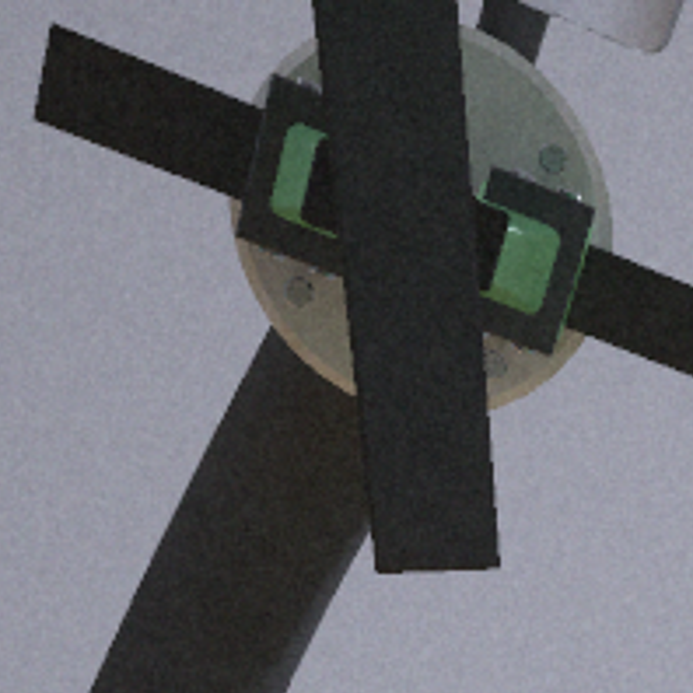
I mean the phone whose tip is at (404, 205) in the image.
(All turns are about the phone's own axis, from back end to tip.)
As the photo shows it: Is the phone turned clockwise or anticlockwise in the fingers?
anticlockwise
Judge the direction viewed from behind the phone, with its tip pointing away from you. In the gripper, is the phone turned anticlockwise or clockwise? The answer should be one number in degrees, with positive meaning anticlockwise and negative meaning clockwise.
-21
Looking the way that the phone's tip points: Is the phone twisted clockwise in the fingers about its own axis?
yes
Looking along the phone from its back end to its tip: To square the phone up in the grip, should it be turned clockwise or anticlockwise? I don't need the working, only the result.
anticlockwise
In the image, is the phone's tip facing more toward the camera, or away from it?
toward
